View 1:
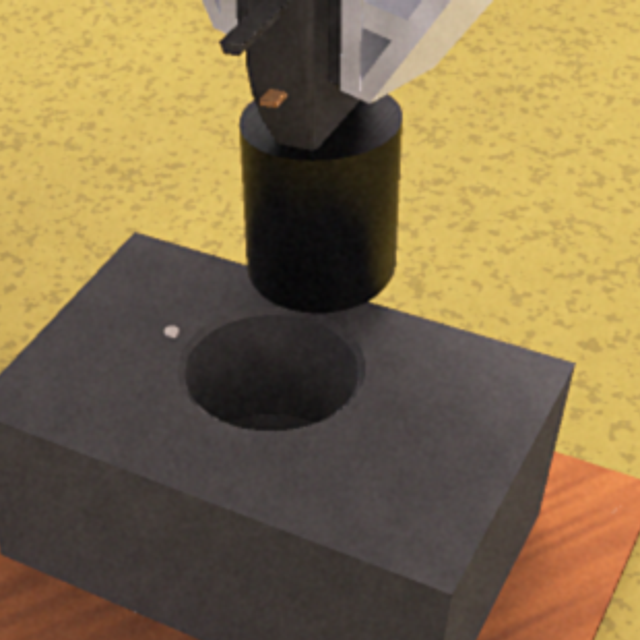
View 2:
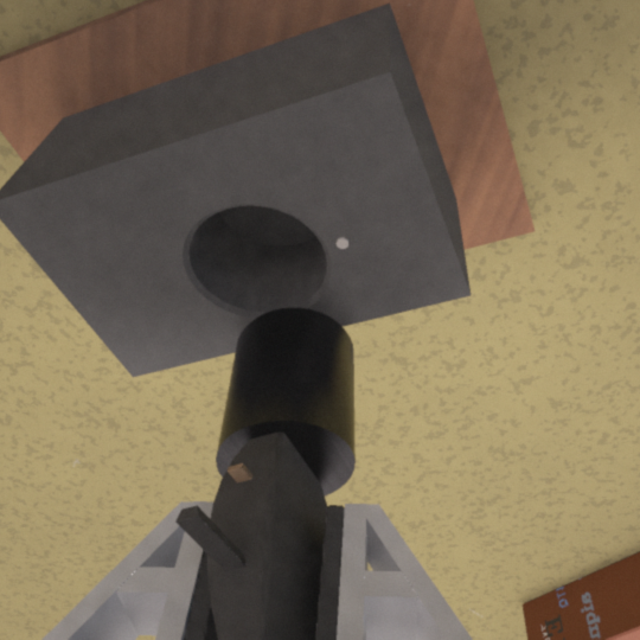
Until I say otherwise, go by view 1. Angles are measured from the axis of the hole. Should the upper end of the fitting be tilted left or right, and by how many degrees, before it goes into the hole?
Right, 2 degrees
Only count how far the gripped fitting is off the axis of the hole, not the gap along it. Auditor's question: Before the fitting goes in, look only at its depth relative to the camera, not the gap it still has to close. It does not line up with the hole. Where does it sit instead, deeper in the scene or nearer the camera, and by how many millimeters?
Deeper in the scene, 14.7 mm
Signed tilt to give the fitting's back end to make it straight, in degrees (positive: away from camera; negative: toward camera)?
-2°
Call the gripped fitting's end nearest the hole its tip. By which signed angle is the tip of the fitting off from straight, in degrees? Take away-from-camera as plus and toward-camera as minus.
-2°
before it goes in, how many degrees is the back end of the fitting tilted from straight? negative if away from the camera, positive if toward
-2°
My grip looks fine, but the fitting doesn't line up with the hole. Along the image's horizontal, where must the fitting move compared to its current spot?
To the left of it.
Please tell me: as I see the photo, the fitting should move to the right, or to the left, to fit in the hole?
To the left
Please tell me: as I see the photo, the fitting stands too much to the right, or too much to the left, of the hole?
Too much to the right
